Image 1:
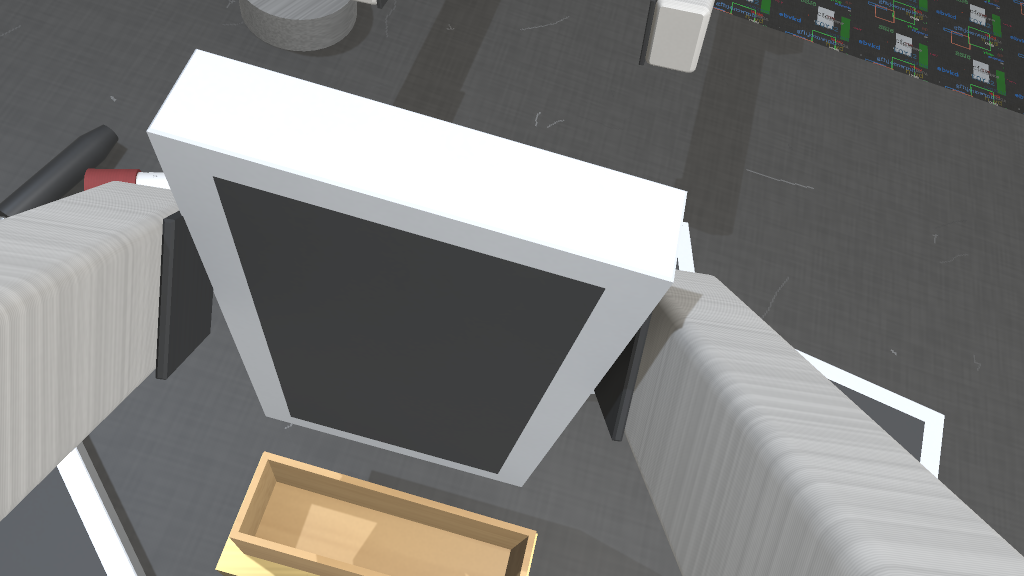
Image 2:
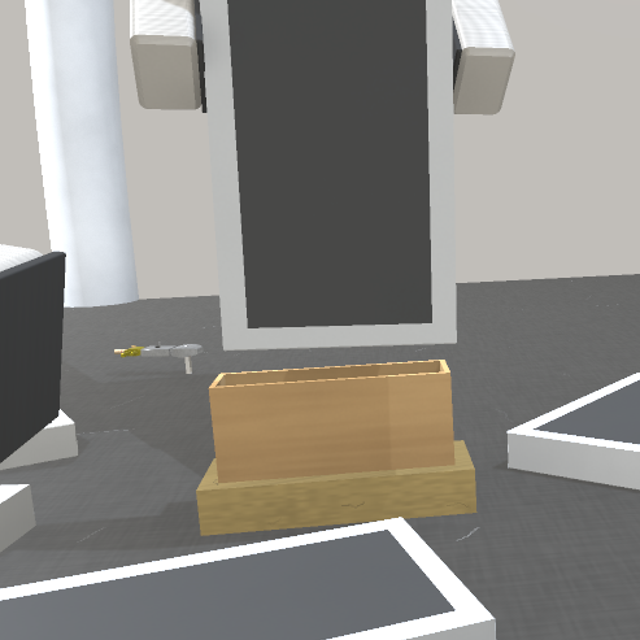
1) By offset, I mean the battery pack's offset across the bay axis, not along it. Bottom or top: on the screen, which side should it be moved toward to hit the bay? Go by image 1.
bottom
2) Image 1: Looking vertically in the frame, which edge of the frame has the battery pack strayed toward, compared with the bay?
The top edge
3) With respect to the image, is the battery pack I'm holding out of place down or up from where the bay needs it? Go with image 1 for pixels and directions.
up
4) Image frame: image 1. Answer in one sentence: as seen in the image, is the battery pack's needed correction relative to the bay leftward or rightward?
Its needed correction is leftward.
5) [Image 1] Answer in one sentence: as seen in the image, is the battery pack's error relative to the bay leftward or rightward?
Its error is rightward.
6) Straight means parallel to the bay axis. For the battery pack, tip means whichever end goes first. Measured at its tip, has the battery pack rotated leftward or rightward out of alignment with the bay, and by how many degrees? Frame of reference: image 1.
Rightward, 1.7°
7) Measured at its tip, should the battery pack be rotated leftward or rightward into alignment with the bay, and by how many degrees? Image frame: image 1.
Leftward, 1.7°
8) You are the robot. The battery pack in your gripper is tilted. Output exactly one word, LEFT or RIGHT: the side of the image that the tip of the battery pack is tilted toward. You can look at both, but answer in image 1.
RIGHT
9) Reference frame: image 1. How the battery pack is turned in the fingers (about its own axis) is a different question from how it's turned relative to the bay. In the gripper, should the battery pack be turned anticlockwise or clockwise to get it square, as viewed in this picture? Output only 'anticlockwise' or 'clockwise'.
anticlockwise
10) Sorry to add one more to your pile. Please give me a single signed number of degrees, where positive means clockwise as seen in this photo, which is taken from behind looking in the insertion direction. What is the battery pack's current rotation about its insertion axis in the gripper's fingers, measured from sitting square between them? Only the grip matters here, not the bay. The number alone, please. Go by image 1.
8.2
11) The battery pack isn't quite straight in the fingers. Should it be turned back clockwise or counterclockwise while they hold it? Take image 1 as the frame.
It should be turned back counterclockwise, 8.2 degrees.
